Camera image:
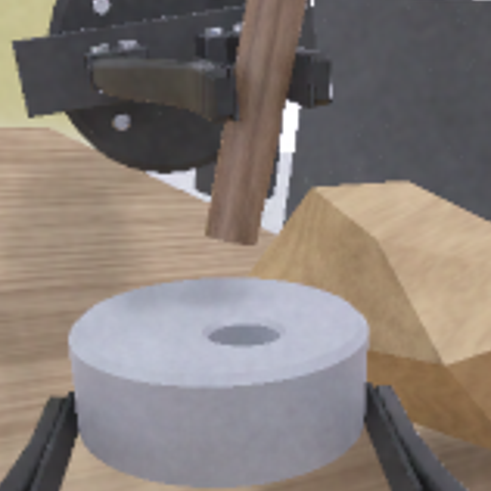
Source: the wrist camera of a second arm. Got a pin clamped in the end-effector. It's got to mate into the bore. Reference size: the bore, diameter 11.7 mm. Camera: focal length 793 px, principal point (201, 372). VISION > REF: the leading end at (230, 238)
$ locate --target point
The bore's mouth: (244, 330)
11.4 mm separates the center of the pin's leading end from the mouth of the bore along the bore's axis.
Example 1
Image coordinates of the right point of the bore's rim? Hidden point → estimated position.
(279, 329)
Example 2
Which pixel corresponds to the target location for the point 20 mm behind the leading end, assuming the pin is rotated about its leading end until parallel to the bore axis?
(227, 119)
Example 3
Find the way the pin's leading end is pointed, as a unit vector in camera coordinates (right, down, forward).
[-0.18, 0.93, 0.32]
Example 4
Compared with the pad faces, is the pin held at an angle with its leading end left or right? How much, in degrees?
19° left
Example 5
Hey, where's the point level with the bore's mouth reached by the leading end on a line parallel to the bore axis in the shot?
(232, 301)
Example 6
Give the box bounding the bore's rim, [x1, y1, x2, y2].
[208, 318, 279, 343]
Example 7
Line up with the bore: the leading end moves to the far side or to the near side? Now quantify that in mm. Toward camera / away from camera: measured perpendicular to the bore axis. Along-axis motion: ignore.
16 mm to the near side
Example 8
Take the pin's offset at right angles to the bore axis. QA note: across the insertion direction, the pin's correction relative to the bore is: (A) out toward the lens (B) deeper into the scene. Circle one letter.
A
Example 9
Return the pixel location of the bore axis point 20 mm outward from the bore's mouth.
(241, 207)
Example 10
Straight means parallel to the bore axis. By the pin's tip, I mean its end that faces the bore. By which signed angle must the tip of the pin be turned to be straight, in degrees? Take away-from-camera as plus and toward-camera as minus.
+5°
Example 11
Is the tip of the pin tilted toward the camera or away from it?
toward
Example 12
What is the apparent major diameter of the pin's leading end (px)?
53
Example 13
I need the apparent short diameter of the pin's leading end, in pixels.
8
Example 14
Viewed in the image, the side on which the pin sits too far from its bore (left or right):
Left
